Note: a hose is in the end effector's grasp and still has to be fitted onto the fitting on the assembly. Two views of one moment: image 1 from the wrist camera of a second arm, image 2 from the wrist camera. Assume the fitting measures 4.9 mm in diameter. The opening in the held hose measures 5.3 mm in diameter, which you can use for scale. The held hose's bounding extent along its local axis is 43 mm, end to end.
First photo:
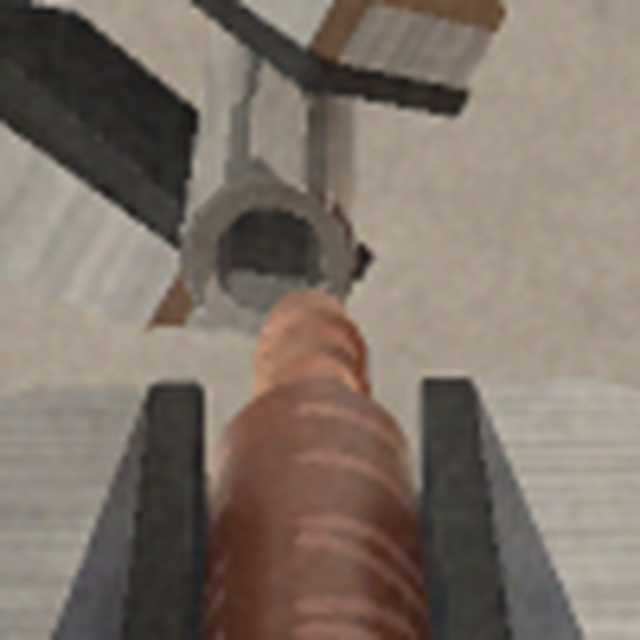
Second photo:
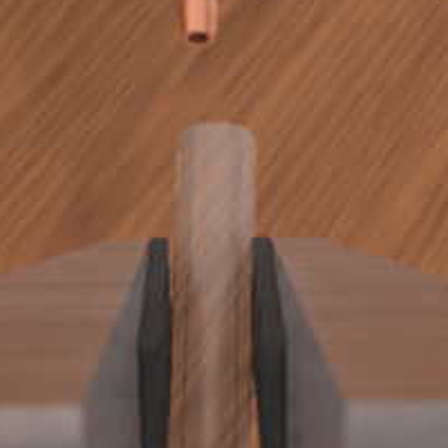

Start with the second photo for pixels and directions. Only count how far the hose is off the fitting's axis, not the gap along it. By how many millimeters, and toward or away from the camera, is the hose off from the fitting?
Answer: 1 mm toward the camera.
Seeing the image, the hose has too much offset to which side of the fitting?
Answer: The right
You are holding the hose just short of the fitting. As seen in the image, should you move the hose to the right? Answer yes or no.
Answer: No
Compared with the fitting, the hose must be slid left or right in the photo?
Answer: Left
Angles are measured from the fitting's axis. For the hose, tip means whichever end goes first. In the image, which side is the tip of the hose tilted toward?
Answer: Right
